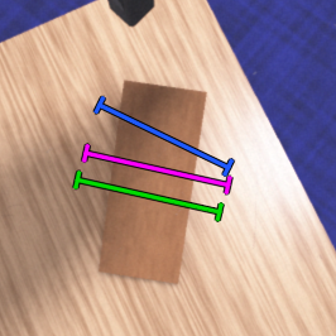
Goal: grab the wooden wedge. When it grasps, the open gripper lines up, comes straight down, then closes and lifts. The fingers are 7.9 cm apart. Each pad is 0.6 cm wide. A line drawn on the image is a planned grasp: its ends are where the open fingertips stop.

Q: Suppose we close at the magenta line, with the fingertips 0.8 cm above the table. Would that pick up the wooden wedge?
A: Yes
